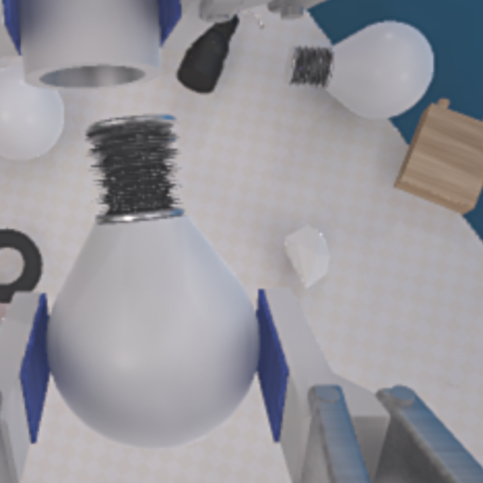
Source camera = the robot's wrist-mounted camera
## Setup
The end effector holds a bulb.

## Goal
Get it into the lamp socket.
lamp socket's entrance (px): [92, 77]
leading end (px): [130, 122]
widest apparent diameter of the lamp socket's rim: 106 px
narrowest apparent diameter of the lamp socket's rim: 22 px
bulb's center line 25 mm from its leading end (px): [139, 215]
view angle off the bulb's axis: 83 degrees
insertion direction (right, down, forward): [-0.06, -0.99, -0.14]
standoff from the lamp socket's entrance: 11 mm
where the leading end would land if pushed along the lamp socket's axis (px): [128, 80]
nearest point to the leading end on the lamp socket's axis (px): [95, 121]
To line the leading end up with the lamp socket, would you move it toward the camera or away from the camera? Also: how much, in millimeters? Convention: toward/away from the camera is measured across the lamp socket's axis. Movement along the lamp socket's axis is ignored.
Can't tell exactly from this view: probably between 13 mm toward and 2 mm toward. I'd look again from closer, or from another side.
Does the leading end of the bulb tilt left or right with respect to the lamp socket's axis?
left
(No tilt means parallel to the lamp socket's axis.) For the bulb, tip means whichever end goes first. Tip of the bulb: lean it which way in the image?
Right
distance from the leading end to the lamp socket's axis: 11 mm
